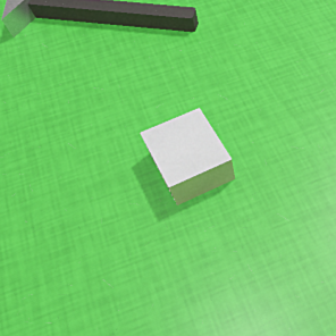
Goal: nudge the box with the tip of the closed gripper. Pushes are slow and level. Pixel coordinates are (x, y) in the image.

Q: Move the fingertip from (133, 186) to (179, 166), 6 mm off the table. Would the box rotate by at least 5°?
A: No

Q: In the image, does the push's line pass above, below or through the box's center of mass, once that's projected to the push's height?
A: Through it

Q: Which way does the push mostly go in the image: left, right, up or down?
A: right
